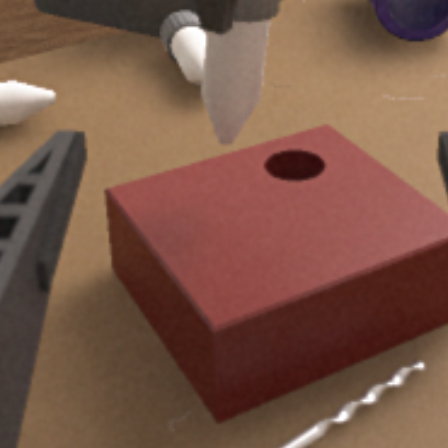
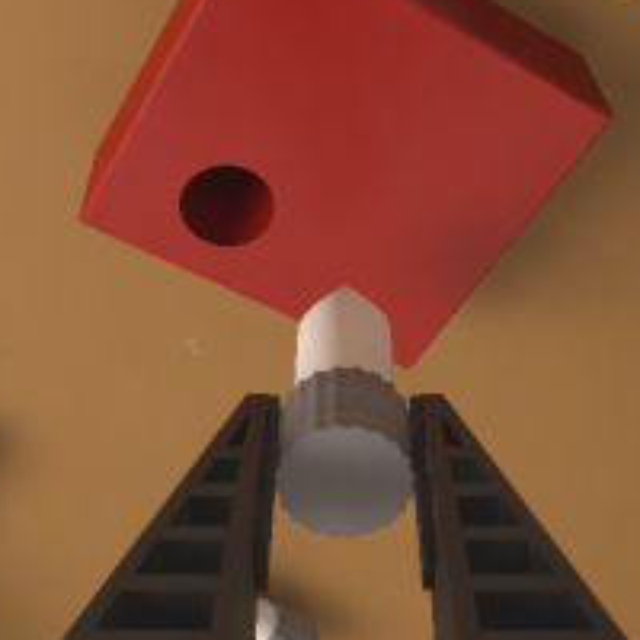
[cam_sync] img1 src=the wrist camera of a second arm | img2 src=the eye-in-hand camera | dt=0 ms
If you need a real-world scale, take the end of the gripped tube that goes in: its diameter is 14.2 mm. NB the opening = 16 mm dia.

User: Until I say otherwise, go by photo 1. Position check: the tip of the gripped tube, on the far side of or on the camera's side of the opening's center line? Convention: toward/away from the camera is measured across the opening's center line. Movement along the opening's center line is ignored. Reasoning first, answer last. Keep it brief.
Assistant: Photo 1: tip at [225, 141], opening at [294, 165]
Photo 2: tip at [344, 295], opening at [227, 206]
Let g be the gap along the axis, d the offset away from photo 1's camera, and s the offset to the right in photo 1
s ≈ -17.3 mm
In photo 1 it looks 5.6 mm out along the axis: 0.86 g + 0.51 d + 0.02 s = 5.6
In photo 2 it looks 19.9 mm across the axis (right is positive): -0.81 d - 0.59 s = 19.9
Solving: g = 14.0 mm, d = -12.0 mm
=> Camera's side

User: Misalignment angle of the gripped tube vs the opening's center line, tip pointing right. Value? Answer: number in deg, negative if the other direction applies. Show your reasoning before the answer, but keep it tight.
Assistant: Tip at [225, 141]
30 mm back along its center line: [238, 27]
If it were straight, that would be at [221, 26]
The difference has a component of 16.9 px right
At about 4.35 px/mm, that's 16.9 / 4.35 = 3.9 mm
Its rear end leans asin(3.9 / 30) = 7° that way, so its tip points left
=> -7

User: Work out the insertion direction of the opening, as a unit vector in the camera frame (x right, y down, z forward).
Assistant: [0.02, 0.92, 0.39]

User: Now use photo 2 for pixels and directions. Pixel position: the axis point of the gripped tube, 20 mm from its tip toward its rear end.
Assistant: [344, 361]

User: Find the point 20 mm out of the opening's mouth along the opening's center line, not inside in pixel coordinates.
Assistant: [223, 274]

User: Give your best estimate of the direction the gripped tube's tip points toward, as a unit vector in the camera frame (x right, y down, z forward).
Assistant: [0.00, -0.48, 0.88]

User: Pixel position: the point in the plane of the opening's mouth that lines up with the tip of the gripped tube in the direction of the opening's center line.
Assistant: [340, 248]

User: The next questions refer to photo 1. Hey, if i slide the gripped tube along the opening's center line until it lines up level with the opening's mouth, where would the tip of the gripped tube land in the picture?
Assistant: [227, 191]

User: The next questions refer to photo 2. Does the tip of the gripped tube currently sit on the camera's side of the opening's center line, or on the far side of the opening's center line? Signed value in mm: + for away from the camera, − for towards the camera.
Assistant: 8.7
